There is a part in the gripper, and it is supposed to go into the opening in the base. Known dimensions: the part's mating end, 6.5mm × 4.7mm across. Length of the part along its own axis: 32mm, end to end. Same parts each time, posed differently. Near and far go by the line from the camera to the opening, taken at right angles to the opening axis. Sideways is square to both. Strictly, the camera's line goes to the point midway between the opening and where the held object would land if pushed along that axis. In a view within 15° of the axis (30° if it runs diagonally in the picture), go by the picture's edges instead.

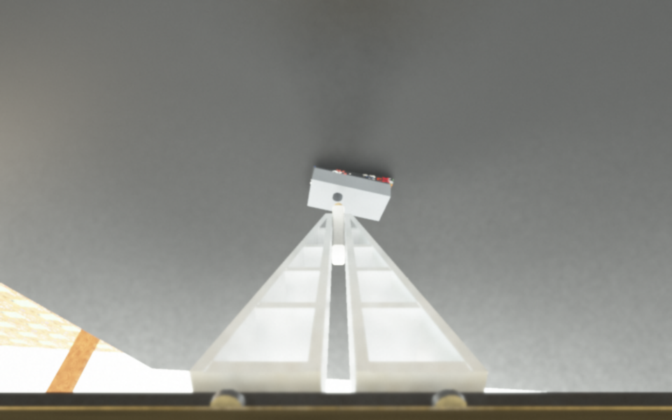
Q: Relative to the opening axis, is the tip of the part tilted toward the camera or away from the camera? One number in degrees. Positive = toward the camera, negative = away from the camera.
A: -6
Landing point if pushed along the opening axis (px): [340, 197]
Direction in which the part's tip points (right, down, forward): [0.00, -0.69, 0.72]

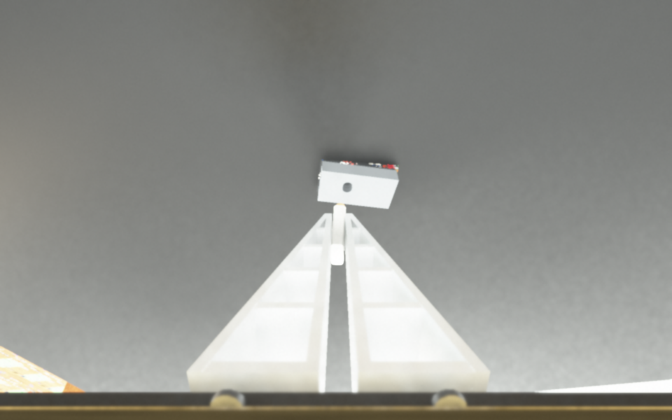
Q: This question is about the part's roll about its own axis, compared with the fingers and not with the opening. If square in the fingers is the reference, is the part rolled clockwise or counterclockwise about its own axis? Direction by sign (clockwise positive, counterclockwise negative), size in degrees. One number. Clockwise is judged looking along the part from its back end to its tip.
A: 0
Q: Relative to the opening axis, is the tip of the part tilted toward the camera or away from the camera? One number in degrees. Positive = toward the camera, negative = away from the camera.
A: -1
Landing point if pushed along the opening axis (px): [340, 189]
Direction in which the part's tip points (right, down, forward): [0.05, -0.69, 0.73]

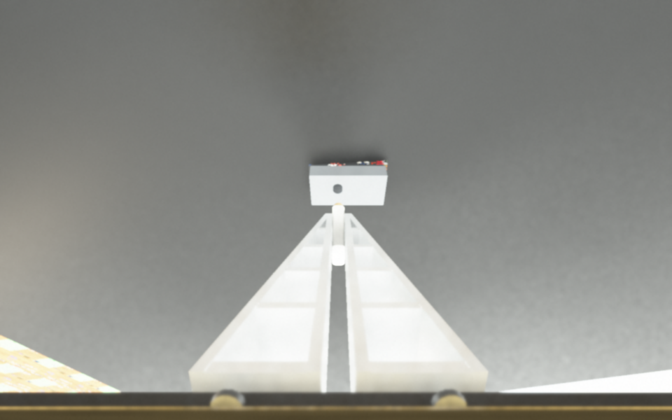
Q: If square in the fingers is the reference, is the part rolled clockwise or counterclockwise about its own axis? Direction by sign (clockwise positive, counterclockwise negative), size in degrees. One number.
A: 0
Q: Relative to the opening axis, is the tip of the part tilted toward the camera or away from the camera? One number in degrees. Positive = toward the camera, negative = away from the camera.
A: 1
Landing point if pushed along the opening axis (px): [338, 188]
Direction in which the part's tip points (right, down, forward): [0.00, -0.70, 0.71]

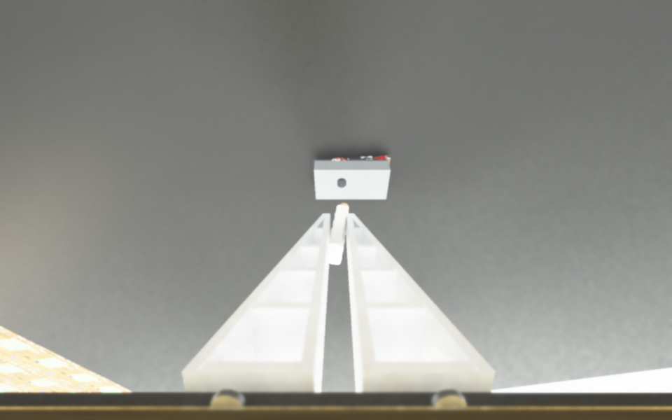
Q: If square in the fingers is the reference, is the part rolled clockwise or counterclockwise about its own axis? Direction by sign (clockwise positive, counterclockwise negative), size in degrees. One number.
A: 1
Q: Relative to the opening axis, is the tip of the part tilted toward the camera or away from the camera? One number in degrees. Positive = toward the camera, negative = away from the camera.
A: -1
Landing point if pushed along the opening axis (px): [343, 183]
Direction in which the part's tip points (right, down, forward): [0.15, -0.67, 0.72]

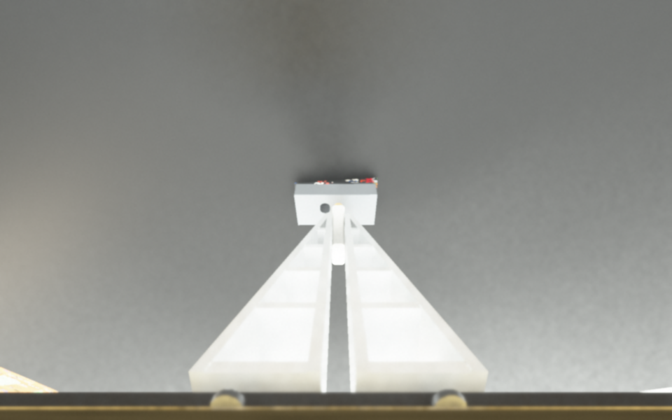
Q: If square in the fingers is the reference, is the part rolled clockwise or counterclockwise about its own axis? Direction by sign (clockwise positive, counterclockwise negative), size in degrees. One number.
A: 0
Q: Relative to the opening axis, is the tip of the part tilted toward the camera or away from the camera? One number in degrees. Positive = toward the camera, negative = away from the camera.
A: 0
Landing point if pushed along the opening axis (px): [338, 207]
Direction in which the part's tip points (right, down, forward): [0.00, -0.68, 0.74]

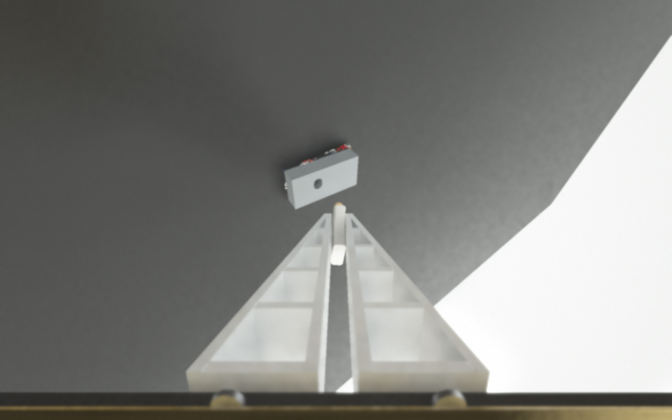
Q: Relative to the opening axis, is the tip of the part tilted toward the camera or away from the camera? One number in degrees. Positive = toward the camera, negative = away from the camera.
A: -18
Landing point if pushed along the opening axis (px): [319, 184]
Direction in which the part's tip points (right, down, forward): [0.00, -0.69, 0.72]

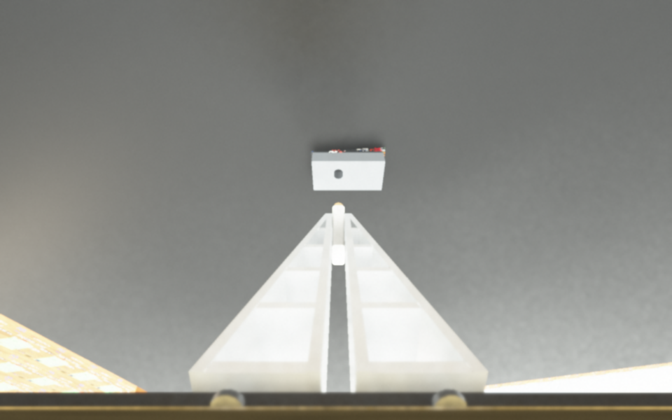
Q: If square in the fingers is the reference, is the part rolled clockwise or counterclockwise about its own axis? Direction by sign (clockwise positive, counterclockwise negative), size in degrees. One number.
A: 0
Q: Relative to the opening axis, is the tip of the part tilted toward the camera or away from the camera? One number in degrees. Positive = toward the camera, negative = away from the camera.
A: 0
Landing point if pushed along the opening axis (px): [338, 174]
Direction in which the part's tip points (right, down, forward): [0.00, -0.69, 0.72]

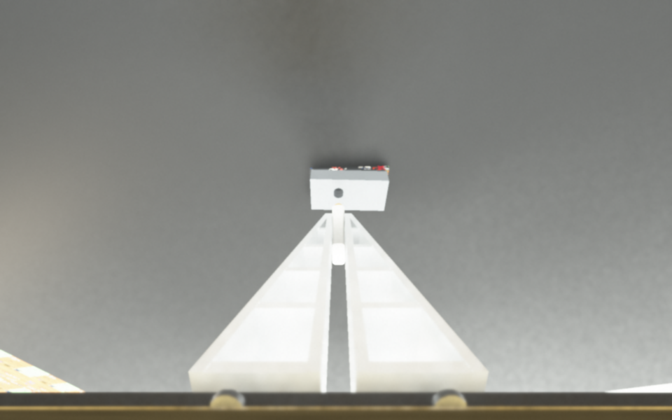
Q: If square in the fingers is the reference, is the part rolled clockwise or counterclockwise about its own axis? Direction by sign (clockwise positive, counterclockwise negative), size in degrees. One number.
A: -1
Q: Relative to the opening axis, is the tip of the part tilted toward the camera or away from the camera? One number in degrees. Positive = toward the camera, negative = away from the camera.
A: 0
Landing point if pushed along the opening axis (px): [338, 193]
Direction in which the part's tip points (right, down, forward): [0.00, -0.67, 0.74]
